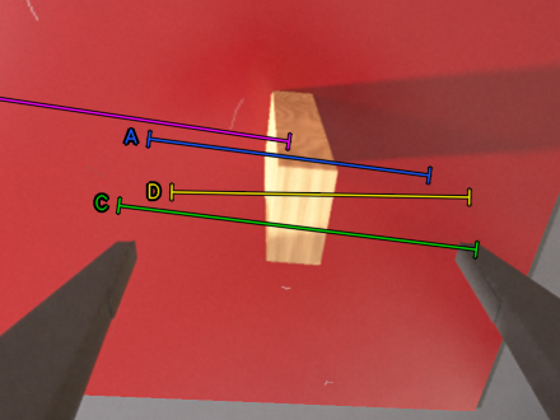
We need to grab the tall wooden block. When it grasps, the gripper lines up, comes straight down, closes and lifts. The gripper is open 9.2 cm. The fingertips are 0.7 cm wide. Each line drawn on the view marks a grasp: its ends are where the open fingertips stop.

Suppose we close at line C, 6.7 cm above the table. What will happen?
The fingers miss it, and close on air.
